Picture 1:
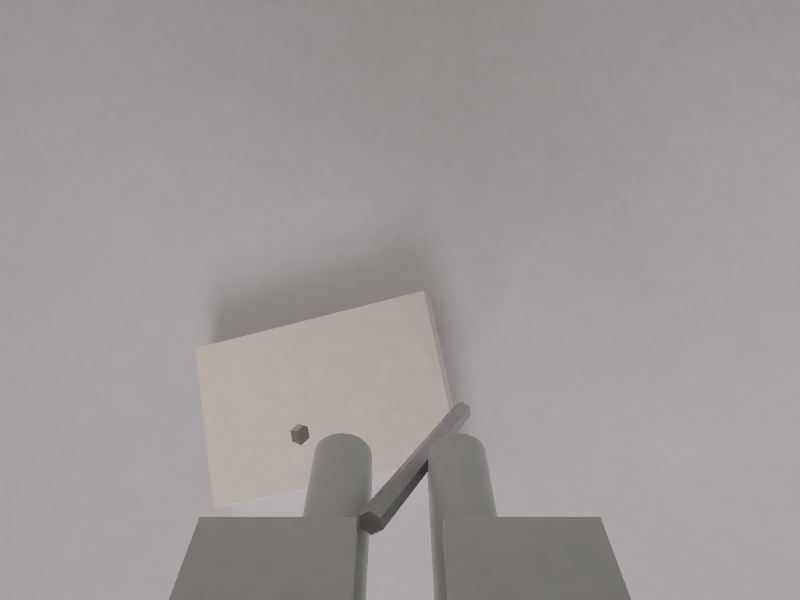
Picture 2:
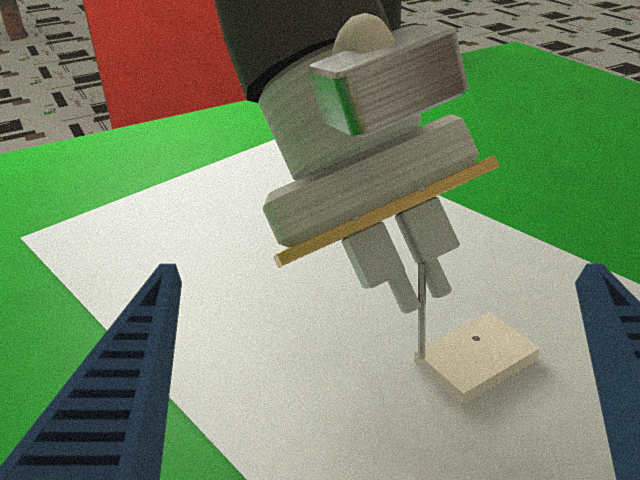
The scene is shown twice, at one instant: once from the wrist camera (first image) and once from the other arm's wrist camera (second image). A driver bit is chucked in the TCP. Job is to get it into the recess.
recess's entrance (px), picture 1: (299, 434)
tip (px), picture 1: (462, 410)
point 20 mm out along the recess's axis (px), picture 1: (257, 431)
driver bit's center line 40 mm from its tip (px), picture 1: (389, 499)
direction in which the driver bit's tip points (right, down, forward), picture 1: [0.33, -0.13, 0.94]
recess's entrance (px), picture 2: (476, 338)
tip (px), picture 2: (421, 358)
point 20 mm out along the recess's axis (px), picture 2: (480, 307)
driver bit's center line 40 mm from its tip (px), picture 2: (421, 277)
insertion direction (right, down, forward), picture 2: [0.03, 0.83, 0.55]
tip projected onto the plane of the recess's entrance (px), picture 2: (421, 363)
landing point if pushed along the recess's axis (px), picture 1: (464, 411)

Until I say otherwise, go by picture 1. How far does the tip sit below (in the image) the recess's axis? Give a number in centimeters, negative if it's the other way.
-0.42

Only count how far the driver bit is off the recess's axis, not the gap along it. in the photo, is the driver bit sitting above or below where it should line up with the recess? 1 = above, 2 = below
1

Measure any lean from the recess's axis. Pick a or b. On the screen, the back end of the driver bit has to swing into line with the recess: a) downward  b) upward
b

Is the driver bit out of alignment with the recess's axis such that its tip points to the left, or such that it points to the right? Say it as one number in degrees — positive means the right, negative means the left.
7

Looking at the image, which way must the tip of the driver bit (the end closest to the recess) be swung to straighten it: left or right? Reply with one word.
left

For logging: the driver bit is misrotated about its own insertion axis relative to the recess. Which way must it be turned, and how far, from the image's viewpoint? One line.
counterclockwise 13 degrees

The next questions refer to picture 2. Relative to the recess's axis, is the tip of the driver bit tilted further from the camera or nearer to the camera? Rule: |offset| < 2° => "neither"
nearer

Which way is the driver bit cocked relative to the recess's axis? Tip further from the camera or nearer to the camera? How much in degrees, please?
nearer, 20°
